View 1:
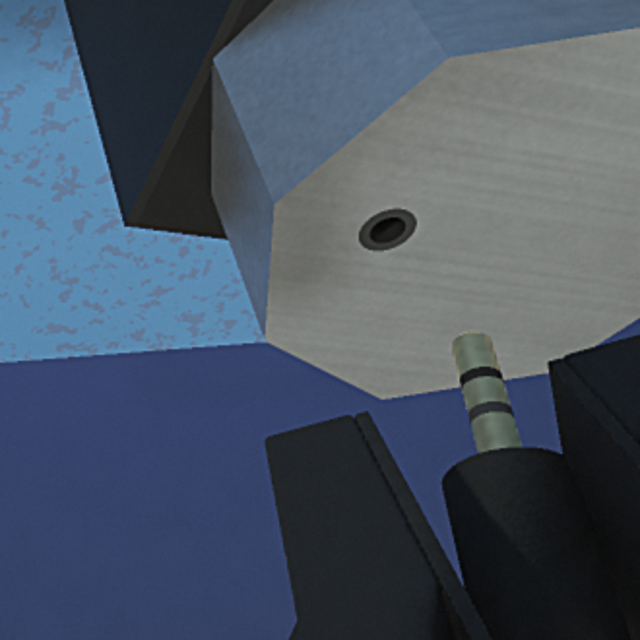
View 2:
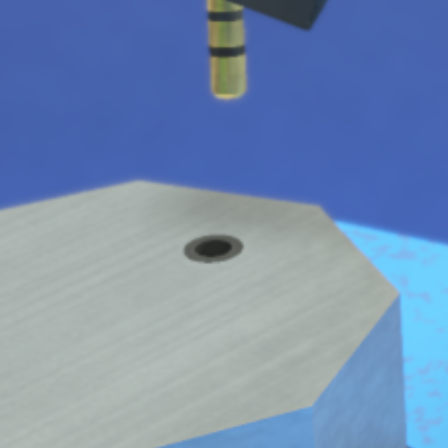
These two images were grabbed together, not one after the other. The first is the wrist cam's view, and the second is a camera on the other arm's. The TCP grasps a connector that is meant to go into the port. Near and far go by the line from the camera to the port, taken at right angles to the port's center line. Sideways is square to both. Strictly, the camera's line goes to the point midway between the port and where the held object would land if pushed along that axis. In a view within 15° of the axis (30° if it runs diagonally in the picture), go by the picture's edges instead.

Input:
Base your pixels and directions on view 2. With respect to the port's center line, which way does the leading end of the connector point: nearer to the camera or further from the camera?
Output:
nearer

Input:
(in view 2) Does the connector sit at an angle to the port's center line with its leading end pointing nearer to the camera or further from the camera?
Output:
nearer

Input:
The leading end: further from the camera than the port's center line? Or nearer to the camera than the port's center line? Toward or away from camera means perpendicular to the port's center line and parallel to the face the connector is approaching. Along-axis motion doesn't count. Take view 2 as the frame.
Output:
nearer

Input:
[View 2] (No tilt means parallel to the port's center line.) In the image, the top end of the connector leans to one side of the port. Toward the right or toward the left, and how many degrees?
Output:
Toward the right, 2°
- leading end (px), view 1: (470, 338)
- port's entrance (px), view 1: (387, 230)
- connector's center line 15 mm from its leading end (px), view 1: (511, 490)
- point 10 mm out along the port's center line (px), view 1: (424, 301)
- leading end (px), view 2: (229, 96)
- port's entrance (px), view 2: (213, 248)
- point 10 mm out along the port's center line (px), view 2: (205, 160)
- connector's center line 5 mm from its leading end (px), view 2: (226, 46)
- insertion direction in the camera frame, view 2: [0.02, 0.90, 0.43]
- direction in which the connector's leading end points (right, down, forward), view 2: [0.01, 0.97, 0.25]
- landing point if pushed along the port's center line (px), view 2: (242, 256)
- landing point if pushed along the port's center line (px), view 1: (397, 204)

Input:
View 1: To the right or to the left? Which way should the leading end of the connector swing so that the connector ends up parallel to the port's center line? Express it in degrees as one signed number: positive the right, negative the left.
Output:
-11
